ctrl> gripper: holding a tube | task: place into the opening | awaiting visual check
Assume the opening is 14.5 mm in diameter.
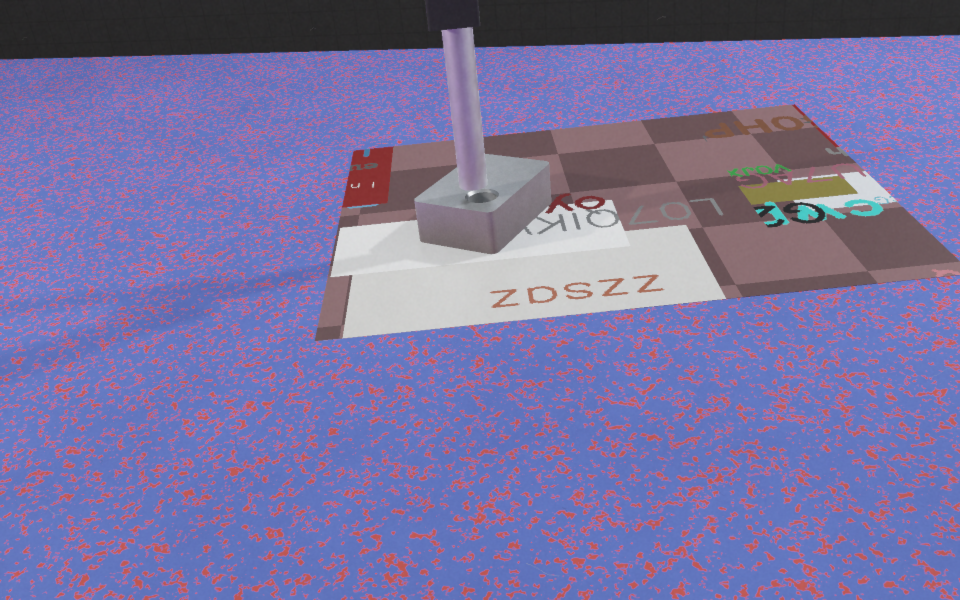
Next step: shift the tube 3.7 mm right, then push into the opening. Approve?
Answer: Yes. It's already straight, so go ahead.
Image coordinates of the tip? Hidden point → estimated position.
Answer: (473,184)
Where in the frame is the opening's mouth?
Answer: (482,195)
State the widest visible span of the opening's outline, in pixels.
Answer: 29 px
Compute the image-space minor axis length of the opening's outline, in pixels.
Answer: 12 px
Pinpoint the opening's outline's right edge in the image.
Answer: (496,194)
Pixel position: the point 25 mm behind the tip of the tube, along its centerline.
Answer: (468,137)
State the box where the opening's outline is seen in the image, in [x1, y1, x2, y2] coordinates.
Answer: [467, 189, 496, 201]
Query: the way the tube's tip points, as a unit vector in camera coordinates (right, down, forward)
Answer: [0.09, 0.86, 0.50]
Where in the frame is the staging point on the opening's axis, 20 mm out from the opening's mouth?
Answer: (478,158)
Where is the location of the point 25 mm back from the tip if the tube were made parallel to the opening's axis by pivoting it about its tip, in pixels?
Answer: (468,137)
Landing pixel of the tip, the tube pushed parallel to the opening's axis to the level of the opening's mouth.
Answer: (474,196)
